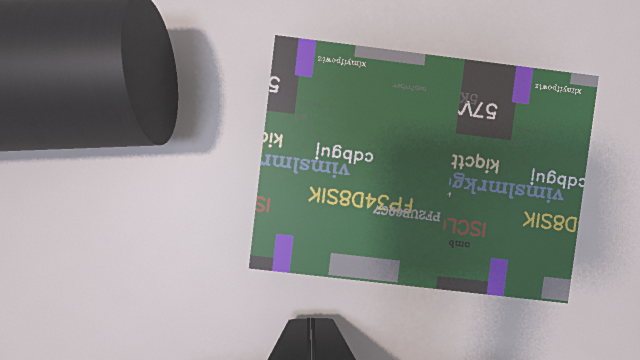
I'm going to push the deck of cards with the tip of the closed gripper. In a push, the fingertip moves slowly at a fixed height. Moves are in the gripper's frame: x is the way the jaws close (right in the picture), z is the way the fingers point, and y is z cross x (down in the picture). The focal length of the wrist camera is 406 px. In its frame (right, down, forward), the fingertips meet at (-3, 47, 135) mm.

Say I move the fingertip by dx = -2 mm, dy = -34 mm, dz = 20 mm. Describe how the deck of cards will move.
It slides, and turns clockwise by about 20° (seen from above).
